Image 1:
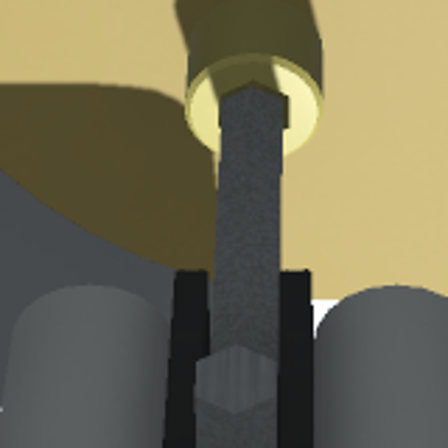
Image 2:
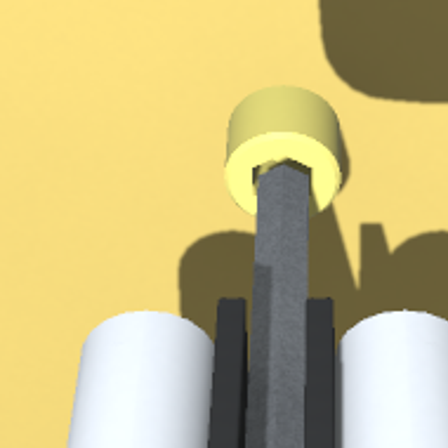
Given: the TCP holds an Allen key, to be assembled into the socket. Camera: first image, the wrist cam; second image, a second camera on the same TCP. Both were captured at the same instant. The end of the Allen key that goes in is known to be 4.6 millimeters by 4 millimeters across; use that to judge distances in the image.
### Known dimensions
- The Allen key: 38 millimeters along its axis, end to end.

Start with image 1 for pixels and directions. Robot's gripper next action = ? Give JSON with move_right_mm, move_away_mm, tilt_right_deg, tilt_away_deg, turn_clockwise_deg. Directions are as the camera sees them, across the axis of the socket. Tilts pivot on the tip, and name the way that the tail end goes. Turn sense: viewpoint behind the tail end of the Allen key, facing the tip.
{"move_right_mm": 0.1, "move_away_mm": 0.2, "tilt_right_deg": 0, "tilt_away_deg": 0, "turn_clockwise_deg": 0}

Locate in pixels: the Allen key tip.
(252, 111)

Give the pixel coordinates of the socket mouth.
(253, 112)

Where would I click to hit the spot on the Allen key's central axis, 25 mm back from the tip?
(244, 393)

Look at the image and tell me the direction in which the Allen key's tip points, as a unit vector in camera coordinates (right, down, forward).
[0.00, -0.52, 0.85]

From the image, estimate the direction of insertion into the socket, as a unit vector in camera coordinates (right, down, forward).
[0.00, -0.53, 0.85]

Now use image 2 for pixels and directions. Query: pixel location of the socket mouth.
(282, 181)

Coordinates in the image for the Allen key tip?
(283, 184)

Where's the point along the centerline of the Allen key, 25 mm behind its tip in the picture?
(276, 421)

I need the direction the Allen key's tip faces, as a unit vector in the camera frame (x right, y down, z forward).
[0.00, -0.52, 0.86]

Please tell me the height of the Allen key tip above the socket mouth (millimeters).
0 mm

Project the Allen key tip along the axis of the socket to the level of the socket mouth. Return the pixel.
(283, 183)

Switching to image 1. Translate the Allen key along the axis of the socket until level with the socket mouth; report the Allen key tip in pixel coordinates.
(252, 109)
